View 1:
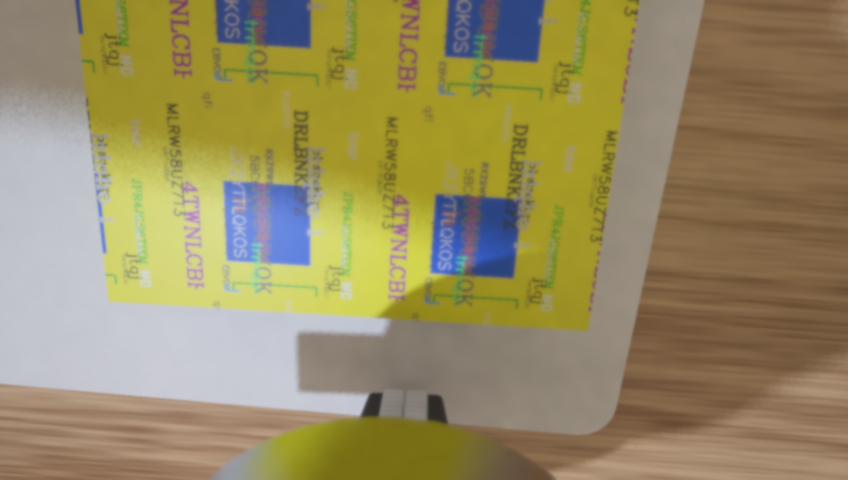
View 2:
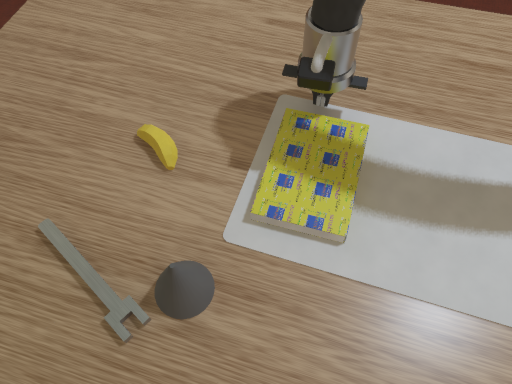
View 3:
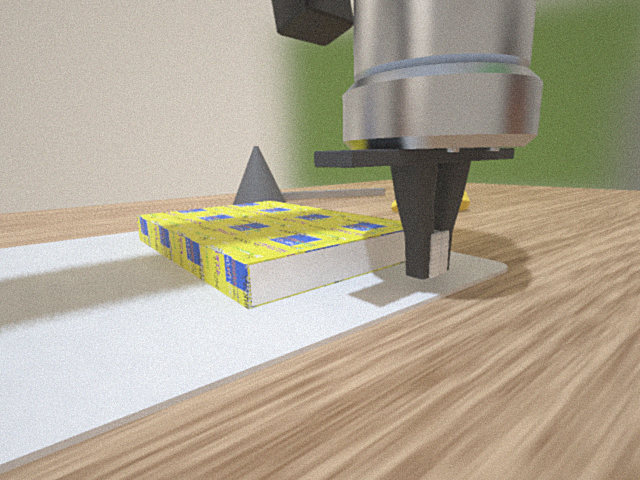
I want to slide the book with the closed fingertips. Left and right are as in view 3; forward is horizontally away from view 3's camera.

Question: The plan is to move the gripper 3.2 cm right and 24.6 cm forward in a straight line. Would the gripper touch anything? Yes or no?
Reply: Yes
